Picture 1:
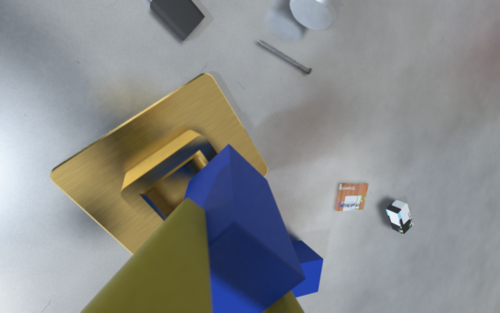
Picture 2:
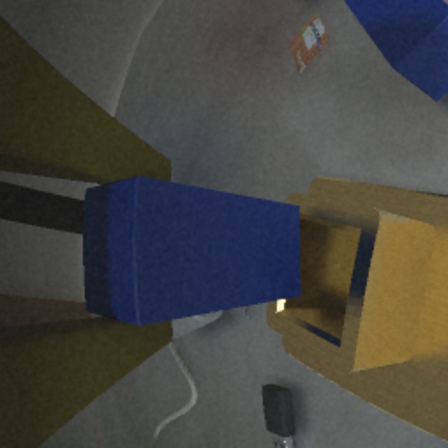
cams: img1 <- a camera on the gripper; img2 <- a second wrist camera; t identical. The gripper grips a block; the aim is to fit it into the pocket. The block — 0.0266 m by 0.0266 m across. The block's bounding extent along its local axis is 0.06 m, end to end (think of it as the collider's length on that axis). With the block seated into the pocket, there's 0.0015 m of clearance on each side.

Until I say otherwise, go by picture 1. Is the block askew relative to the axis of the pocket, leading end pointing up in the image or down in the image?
up

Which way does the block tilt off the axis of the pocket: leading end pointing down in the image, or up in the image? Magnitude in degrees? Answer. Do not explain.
up, 8.2°

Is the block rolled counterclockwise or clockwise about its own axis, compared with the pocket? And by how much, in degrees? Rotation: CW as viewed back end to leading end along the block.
counterclockwise, 12.8°

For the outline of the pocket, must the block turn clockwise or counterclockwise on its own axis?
clockwise

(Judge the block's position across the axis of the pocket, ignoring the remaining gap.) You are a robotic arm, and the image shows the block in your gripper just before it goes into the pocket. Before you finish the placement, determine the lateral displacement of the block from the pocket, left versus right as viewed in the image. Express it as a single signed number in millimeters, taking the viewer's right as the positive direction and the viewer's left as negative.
+17.2 mm

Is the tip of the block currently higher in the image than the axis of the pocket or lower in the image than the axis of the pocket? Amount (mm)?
higher, 7.9 mm

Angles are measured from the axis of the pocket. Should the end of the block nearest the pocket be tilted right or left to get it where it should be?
left

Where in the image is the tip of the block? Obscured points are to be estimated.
[228, 180]

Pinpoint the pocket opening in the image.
[191, 197]

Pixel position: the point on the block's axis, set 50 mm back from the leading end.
[232, 256]

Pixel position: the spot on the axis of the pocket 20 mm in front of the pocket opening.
[200, 214]

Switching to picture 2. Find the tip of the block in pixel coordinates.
[267, 250]

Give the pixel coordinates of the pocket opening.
[313, 274]

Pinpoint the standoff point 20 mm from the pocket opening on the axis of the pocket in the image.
[256, 269]

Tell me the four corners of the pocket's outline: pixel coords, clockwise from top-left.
[295, 217], [355, 233], [337, 340], [279, 309]

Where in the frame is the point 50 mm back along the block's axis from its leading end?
[139, 250]

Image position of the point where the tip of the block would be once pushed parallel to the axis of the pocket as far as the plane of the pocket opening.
[281, 252]

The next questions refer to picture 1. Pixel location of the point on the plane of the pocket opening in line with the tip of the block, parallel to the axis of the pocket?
[225, 177]

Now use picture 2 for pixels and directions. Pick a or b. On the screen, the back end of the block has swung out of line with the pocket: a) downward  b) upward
a
